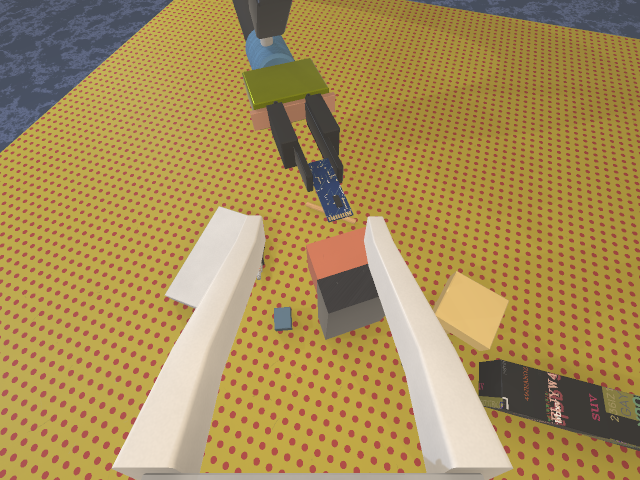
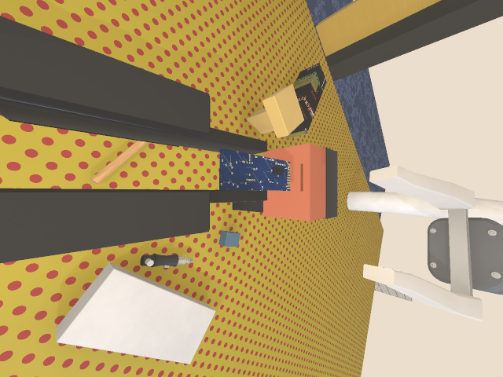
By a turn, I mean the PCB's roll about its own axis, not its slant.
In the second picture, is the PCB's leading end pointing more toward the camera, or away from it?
away
